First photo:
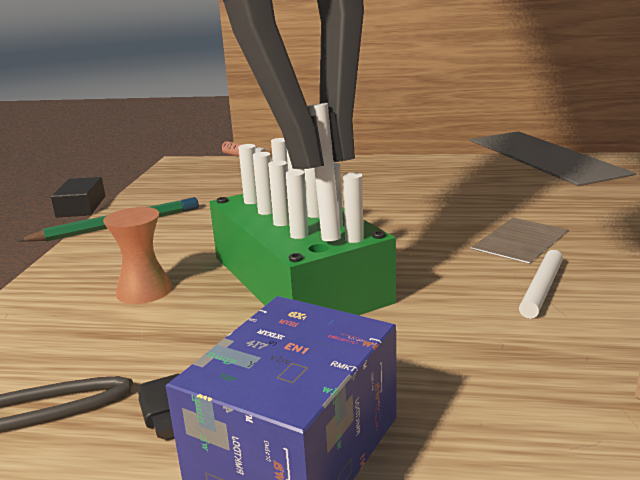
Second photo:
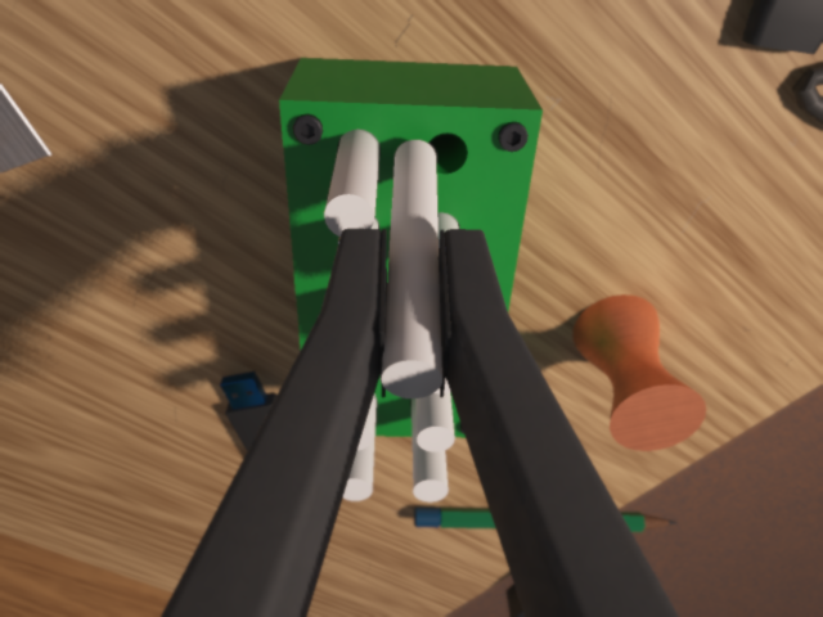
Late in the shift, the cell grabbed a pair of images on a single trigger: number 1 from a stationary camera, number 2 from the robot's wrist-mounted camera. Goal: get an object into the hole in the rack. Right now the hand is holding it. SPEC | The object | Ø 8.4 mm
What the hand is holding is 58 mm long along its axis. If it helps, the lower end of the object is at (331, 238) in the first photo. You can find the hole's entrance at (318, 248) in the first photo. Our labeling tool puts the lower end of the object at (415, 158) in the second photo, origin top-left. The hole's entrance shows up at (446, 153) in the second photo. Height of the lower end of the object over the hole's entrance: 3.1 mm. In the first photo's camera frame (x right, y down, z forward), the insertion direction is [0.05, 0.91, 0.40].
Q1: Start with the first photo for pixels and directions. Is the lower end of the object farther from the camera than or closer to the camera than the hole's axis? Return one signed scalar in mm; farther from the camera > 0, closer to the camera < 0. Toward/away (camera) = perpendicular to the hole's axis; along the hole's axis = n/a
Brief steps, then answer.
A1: The first photo: tip at (331, 238), hole at (318, 248)
The second photo: tip at (415, 158), hole at (446, 153)
Let g be the gap along the axis, d the offset away from the first photo's camera, and s the offset to the right in the first photo
s ≈ 5.8 mm
In the first photo it looks 4.1 mm out along the axis: 0.91 g + 0.41 d = 4.1
In the second photo it looks -6.4 mm across the axis (right is positive): -0.66 d - 0.75 s = -6.4
Solving: g = 3.1 mm, d = 3.1 mm
Answer: 3.1
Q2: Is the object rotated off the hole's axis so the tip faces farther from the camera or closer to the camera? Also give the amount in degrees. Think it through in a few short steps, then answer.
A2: If it were straight, the object would be seen about 66° from end-on
It's seen about 75° from end-on
Its tail end leans 75 - 66 = 9° farther from the camera, so its tip points closer to the camera
Answer: Closer, 9°
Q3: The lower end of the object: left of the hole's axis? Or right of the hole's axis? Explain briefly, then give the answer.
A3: Tip at (331, 238), hole at (318, 248)
Gap along the axis ≈ 3.1 mm
Pushed straight in, it lands at (331, 244)
Its miss has a component of 13.2 px right
Scale that way ≈ 2.26 px/mm
Offset = 13.2 / 2.26 = 5.8 mm
Answer: Right
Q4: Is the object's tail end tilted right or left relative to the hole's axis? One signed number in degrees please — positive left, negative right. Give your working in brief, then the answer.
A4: Tip at (331, 238)
50 mm back along its center line: (319, 124)
If it were straight, that would be at (326, 126)
The difference has a component of 6.2 px left
At about 2.4 px/mm, that's 6.2 / 2.4 = 2.6 mm
Its tail end leans asin(2.6 / 50) = 3° that way, so its tip points right
Answer: 3
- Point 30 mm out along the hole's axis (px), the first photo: (314, 183)
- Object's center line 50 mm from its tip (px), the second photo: (412, 336)
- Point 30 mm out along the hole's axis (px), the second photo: (457, 220)
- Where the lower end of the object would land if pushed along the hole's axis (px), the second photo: (415, 152)
